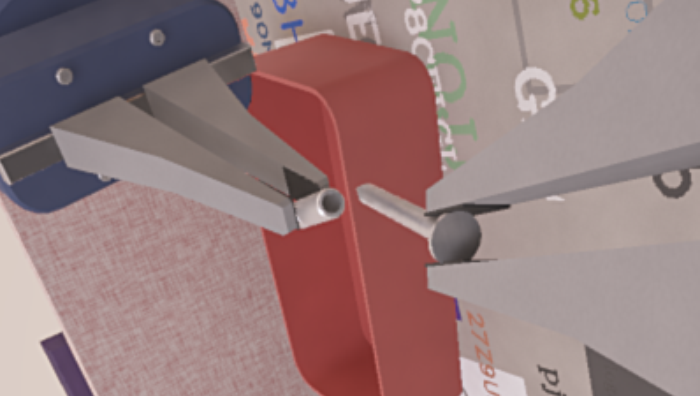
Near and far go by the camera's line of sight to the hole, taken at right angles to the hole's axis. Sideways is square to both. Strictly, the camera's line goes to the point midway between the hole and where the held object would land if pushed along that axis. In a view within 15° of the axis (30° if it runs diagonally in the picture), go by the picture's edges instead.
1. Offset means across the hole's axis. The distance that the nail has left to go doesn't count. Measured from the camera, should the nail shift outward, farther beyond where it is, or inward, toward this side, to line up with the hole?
Inward

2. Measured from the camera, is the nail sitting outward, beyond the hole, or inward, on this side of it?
Outward

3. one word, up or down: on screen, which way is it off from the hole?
up

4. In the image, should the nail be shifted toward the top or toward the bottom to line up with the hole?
Toward the bottom

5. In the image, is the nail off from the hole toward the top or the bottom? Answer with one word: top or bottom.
top

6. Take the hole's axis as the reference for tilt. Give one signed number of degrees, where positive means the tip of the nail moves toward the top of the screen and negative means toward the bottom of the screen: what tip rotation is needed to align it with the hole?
-16.0

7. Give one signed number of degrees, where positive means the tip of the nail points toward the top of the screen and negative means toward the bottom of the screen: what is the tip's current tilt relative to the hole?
16.0
